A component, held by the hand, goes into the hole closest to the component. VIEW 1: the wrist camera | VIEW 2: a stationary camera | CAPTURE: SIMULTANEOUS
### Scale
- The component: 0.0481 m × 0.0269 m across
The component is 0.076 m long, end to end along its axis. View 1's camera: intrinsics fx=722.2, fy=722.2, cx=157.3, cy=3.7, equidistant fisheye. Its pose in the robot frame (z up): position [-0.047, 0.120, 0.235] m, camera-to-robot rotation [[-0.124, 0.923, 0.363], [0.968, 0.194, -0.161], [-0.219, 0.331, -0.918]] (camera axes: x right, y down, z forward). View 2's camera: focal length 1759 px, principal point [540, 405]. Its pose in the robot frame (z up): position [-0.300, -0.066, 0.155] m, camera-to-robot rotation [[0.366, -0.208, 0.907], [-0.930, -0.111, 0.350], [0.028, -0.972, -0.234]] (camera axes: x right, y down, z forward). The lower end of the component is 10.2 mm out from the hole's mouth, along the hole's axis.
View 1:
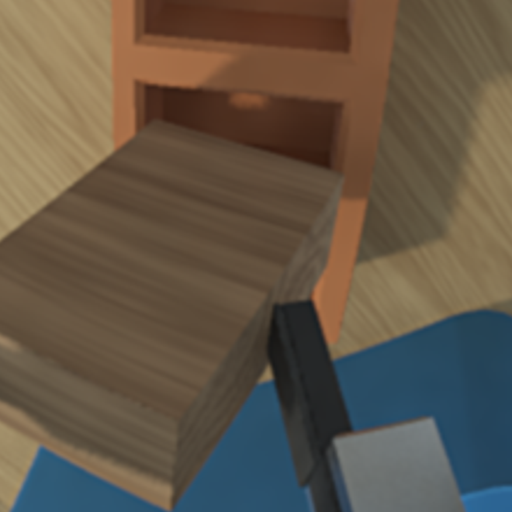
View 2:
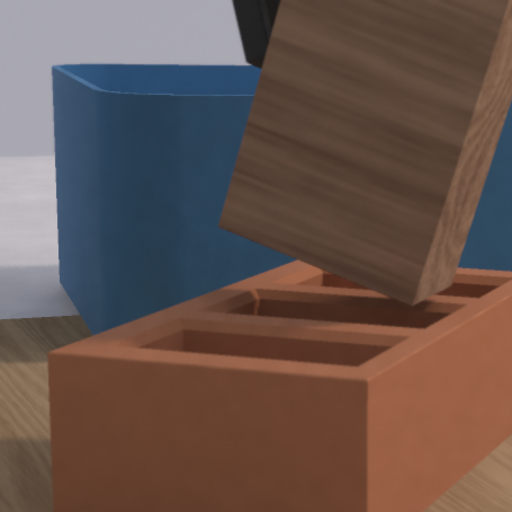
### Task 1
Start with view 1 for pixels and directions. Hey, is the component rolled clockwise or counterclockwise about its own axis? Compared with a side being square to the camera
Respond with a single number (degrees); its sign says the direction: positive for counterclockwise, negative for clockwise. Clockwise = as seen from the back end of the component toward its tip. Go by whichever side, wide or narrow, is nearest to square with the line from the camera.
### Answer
+28
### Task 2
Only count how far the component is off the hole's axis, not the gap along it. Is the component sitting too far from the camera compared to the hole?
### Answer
Yes
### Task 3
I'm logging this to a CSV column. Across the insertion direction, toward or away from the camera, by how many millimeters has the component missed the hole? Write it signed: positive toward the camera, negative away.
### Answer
-6.6
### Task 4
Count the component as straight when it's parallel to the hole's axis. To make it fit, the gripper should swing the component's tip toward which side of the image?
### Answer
Left
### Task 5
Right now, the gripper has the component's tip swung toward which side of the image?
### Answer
Right
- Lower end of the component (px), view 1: [240, 193]
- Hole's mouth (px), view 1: [238, 146]
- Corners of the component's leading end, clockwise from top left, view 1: [155, 118], [344, 173], [327, 266], [152, 208]
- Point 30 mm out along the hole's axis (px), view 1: [220, 217]
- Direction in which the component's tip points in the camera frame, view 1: [0.50, -0.28, 0.82]
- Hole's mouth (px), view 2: [335, 307]
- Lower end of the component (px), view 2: [336, 257]
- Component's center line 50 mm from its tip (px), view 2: [400, 46]
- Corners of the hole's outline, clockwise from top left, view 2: [208, 310], [259, 290], [457, 305], [418, 326]
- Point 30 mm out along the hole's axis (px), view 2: [335, 173]
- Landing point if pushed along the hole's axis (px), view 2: [336, 301]
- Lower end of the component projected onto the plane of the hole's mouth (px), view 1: [245, 170]
